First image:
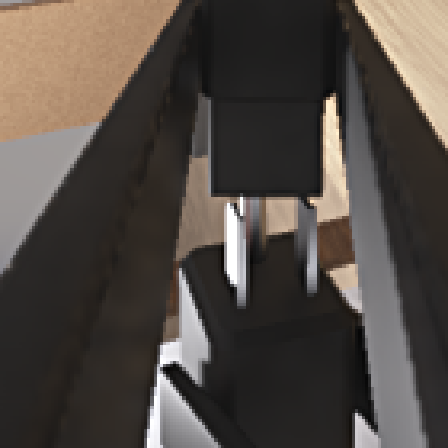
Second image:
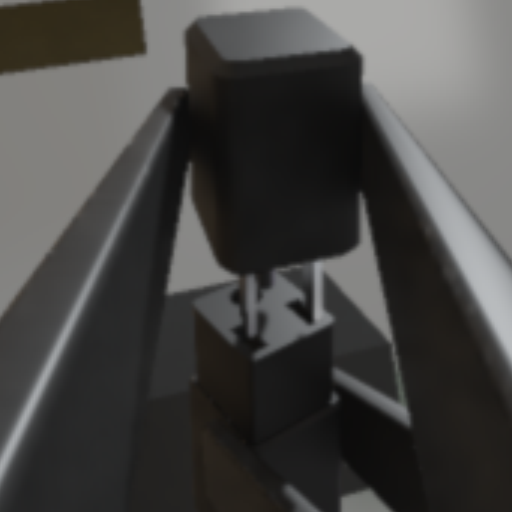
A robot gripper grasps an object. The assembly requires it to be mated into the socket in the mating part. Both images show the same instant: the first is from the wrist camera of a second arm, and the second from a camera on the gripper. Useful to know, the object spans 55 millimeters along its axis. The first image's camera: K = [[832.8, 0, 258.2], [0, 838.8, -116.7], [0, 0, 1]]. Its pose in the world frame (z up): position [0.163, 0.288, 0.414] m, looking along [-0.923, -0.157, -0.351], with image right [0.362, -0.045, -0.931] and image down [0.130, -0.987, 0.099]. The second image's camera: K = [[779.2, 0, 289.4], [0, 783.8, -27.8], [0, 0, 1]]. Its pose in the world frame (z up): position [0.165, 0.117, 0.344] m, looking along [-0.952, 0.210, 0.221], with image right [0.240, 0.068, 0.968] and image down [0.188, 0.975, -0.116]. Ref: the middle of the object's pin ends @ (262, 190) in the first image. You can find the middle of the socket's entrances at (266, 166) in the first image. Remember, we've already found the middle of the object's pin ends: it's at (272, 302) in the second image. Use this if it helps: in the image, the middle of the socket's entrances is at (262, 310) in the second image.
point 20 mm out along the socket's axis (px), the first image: (265, 269)
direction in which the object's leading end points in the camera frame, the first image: [0.00, -0.99, -0.11]
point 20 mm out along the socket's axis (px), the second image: (260, 216)
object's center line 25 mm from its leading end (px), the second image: (270, 183)
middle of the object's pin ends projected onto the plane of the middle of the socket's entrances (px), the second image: (272, 316)
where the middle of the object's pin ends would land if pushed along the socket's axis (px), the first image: (262, 174)
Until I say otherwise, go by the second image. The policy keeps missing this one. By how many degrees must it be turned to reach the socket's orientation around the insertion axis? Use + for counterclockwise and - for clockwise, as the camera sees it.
18°
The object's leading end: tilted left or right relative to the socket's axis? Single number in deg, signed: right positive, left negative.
0
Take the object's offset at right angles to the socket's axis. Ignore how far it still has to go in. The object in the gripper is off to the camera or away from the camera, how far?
To the camera, 2.0 mm.
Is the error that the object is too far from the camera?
No
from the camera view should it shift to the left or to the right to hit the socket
to the left
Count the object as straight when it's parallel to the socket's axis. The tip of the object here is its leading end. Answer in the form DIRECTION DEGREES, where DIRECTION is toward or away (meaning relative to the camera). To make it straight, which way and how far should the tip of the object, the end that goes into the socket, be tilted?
toward 2
